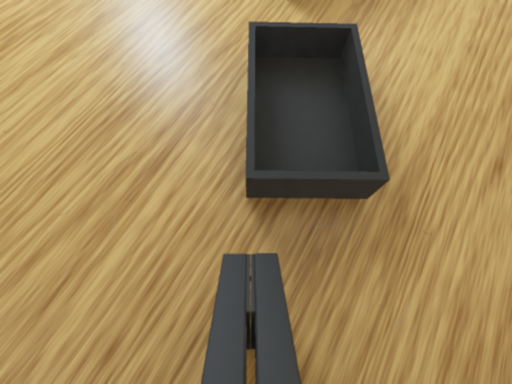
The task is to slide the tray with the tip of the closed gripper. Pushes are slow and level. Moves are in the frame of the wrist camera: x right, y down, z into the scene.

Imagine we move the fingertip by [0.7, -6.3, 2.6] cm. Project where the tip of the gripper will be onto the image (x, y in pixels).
[264, 135]

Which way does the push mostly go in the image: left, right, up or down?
up

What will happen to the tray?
It slides, and turns clockwise by about 5° (seen from above).
